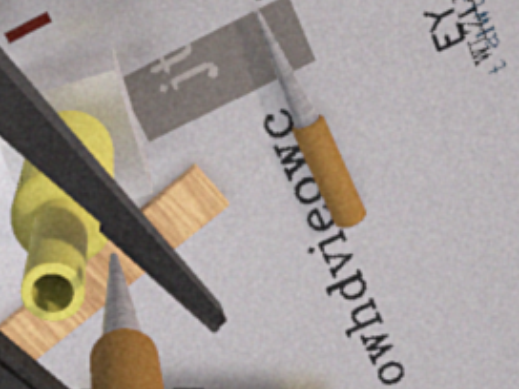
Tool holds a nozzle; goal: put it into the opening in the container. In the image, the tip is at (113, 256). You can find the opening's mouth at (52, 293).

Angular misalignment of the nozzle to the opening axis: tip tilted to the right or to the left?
Left
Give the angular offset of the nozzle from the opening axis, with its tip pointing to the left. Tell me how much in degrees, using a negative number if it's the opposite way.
2
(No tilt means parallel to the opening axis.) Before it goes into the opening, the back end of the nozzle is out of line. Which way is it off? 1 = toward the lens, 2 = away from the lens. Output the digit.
2
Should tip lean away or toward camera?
away
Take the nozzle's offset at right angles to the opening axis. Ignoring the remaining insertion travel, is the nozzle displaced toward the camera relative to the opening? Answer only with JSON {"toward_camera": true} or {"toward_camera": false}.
{"toward_camera": true}
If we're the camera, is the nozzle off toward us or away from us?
toward us
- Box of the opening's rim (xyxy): [31, 273, 74, 312]
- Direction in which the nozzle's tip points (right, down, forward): [-0.08, -0.44, 0.90]
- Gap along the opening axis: 1.3 mm
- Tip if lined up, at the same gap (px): (52, 295)
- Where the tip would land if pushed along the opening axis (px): (113, 254)
